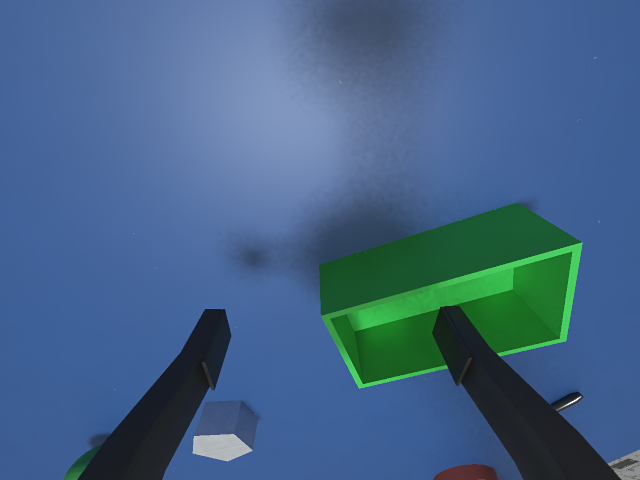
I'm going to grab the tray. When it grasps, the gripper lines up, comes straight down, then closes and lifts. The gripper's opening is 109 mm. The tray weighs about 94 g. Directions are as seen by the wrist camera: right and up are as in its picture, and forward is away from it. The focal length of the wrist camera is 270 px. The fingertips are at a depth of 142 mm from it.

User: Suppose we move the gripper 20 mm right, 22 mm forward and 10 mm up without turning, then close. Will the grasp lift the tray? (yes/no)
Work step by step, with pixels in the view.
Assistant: Open fingertips: (273, 294) and (452, 292)
Their height above the table: 33 mm
Way in: clear.
The fingers overlap it by 16 mm from their tips.
Width at the pads: 43 mm
Once gripped, the pads press on it about 20° from head-on.
Weight: about 94 g
Center of mass: (430, 294), 61 mm horizontally from the middle of where it's gripped
The pads can hold that.
Answer: yes

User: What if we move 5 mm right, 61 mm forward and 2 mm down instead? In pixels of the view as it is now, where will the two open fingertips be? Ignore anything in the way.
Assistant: (262, 300) and (407, 299)

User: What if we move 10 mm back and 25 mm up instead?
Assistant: (221, 277) and (443, 274)

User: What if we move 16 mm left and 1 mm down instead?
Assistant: (198, 323) and (406, 320)

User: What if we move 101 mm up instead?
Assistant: (228, 129) and (435, 130)
